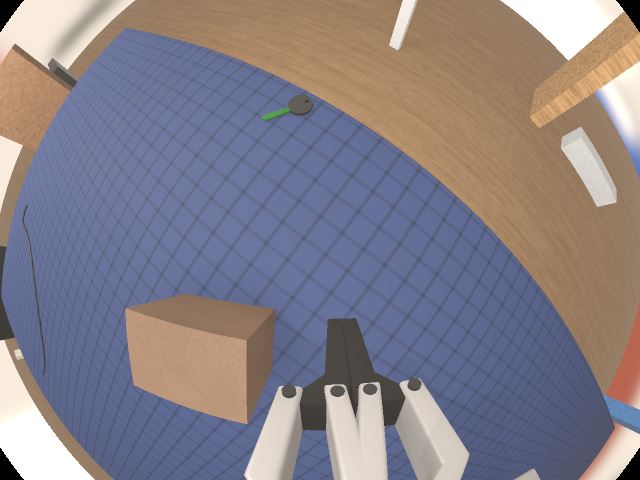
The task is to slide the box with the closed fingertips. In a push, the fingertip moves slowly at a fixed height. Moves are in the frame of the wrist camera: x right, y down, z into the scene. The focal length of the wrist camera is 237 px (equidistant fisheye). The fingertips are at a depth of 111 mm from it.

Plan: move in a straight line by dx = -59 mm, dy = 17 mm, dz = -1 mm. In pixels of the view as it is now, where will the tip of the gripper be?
(230, 358)

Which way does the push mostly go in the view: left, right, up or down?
left

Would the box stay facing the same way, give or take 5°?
Yes
